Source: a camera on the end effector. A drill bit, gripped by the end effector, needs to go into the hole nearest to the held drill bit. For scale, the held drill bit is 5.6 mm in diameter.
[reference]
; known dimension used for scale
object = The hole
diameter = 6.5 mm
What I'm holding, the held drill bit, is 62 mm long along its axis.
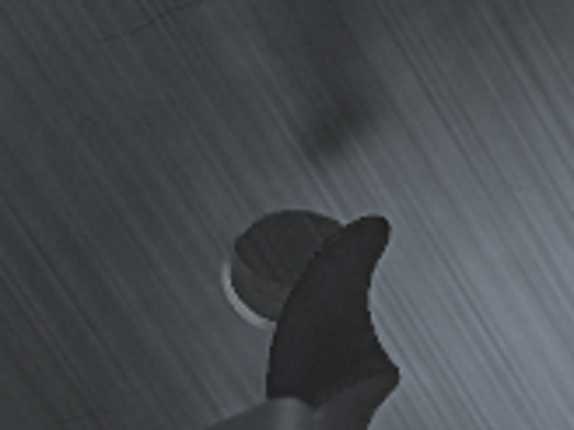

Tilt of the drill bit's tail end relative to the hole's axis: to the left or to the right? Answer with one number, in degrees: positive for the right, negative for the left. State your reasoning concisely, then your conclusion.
Leading end at x=344, y=258
10 mm back along its center line: x=334, y=369
If it were straight, that would be at x=348, y=398
The difference has a component of 14.0 px to the left
At about 23.84 px/mm, that's 14.0 / 23.84 = 0.6 mm
Its tail end leans asin(0.6 / 10) = 3° that way, so its leading end points to the right
Answer: -3

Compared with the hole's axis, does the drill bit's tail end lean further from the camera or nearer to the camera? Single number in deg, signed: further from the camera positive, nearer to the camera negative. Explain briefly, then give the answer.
If it were straight, the drill bit would be seen about 34° from end-on
It's seen about 27° from end-on
Its tail end leans 34 - 27 = 7° nearer to the camera, so its leading end points further from the camera
Answer: -7

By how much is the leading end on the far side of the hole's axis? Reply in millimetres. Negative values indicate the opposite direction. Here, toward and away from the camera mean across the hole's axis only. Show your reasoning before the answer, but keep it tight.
Leading end at x=344, y=258, hole at x=295, y=272
Gap along the axis ≈ 5.1 mm
Pushed straight in, it lands at x=343, y=196
Its miss has a component of 76.2 px nearer to the camera
Scale that way ≈ 17.76 px/mm
Offset = 76.2 / 17.76 = 4.3 mm
Answer: -4.3
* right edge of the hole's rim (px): x=361, y=272
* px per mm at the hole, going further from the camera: 17.5
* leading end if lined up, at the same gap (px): x=294, y=338
